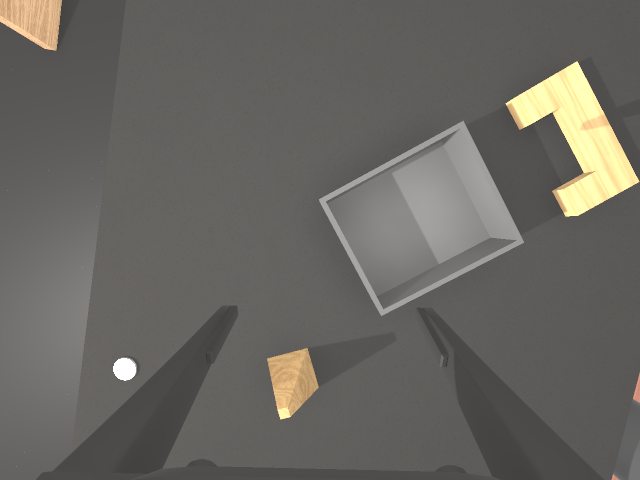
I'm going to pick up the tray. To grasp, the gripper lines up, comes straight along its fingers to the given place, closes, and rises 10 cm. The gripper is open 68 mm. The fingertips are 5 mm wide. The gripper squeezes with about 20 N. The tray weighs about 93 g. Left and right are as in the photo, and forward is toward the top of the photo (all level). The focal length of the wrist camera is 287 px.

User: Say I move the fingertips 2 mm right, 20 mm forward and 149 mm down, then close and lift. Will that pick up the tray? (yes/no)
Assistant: yes

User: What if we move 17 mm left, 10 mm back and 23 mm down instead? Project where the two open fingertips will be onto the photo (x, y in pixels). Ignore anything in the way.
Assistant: (218, 314) and (363, 316)
